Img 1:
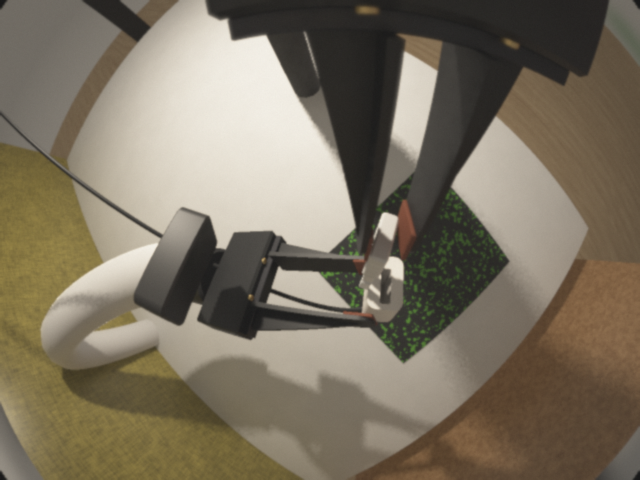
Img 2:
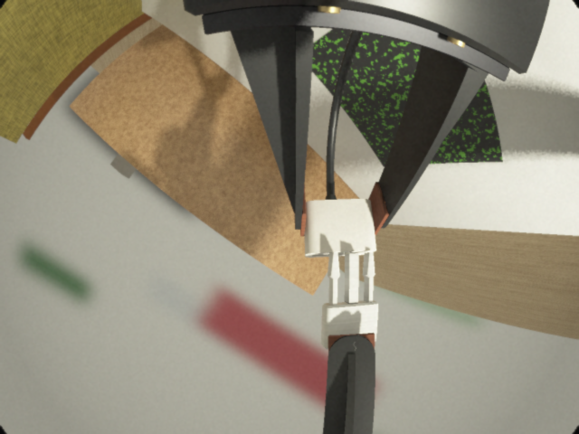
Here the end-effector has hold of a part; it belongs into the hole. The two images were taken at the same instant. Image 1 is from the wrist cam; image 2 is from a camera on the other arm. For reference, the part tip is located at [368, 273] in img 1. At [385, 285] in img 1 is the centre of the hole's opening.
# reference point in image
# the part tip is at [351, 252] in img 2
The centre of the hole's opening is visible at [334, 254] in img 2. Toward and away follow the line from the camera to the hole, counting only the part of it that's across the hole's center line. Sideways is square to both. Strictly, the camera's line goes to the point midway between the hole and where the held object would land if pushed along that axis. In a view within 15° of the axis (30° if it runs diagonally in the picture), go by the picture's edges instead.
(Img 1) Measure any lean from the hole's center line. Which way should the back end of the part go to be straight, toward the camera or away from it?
Away from the camera, by 2°.
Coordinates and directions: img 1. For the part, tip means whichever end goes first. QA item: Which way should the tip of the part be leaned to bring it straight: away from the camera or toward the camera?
The tip should be leaned 2° toward the camera.
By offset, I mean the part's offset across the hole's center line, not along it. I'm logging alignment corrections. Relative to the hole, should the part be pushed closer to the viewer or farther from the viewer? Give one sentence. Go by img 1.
It should be pushed closer to the viewer.
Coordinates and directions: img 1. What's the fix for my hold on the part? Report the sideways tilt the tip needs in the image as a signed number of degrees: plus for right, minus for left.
4°
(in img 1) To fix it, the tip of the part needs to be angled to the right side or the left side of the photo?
It needs to be angled to the right side.
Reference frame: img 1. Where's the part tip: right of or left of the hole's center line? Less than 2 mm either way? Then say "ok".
left
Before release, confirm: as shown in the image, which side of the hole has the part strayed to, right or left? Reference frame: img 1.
Left
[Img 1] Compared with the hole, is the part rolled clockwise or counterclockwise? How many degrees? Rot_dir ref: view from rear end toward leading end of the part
clockwise, 12°
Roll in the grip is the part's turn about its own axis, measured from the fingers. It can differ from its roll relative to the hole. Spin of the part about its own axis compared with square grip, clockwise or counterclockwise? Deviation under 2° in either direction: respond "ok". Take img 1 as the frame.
clockwise
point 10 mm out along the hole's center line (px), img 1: [389, 278]
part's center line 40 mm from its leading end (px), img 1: [383, 241]
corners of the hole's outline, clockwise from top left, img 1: [381, 267], [391, 268], [390, 304], [379, 303]
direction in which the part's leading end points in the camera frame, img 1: [-0.01, 0.51, 0.86]
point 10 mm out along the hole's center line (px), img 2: [335, 273]
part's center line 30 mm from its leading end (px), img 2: [350, 314]
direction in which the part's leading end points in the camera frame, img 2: [0.02, -0.98, 0.21]
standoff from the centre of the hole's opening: 0.0007 m
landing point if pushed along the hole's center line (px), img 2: [351, 251]
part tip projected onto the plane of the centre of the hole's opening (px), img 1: [368, 274]
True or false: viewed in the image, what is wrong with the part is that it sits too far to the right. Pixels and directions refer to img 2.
True
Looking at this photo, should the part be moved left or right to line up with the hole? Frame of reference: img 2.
It should be moved left.
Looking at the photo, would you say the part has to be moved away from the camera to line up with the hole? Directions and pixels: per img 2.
Yes
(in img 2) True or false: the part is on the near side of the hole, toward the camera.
True
